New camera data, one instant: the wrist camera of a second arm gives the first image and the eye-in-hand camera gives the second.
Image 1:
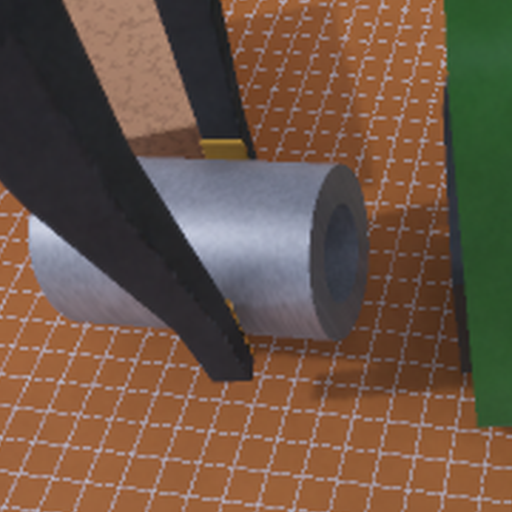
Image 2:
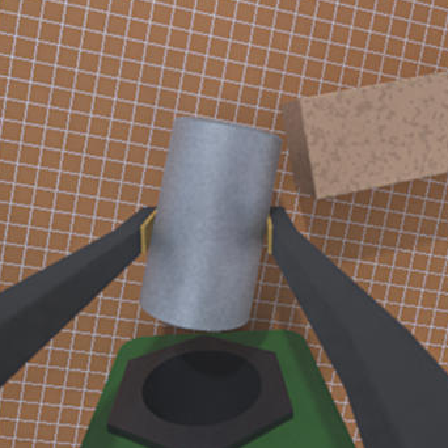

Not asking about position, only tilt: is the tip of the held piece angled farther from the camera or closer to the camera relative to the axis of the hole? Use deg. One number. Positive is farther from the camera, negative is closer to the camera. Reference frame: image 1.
-11
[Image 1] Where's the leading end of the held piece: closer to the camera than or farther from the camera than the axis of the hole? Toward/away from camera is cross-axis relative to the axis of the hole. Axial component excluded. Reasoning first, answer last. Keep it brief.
Image 1: tip at [342, 253], hole at [453, 224]
Image 2: tip at [195, 306], hole at [202, 382]
Let g be the gap along the axis, d the offset away from image 1's camera, and s the offset downward in image 1
s ≈ 5.2 mm
In image 1 it looks 25.5 mm out along the axis: 1.0 g - 0.03 d = 25.5
In image 2 it looks -2.5 mm across the axis (right is positive): 0.64 d - 0.76 s = -2.5
Solving: g = 25.6 mm, d = 2.3 mm
Answer: Farther
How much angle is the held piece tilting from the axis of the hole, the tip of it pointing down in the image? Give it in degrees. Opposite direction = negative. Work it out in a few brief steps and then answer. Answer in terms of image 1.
Tip at [342, 253]
30 mm back along its center line: [218, 247]
If it were straight, that would be at [209, 261]
The difference has a component of 13.2 px up in the image
At about 4.44 px/mm, that's 13.2 / 4.44 = 3.0 mm
Its tail end leans asin(3.0 / 30) = 6° that way, so its tip points down in the image
Answer: 6
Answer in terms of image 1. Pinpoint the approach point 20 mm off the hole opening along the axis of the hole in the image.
[363, 229]
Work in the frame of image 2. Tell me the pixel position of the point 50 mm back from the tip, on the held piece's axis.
[221, 168]
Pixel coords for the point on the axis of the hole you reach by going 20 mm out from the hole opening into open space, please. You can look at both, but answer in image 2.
[202, 327]
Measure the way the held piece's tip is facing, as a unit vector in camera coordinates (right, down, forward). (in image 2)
[-0.19, 0.98, -0.02]
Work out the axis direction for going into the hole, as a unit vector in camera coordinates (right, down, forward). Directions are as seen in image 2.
[0.00, 1.00, 0.08]
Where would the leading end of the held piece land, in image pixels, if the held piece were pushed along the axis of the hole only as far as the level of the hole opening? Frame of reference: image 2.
[195, 374]
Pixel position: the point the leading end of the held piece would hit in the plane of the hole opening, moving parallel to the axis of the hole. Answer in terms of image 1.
[455, 247]
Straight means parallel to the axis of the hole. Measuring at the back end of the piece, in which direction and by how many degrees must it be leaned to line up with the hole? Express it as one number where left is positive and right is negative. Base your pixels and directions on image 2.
+11°
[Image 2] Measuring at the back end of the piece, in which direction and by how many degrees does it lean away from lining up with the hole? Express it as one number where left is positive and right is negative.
-11°
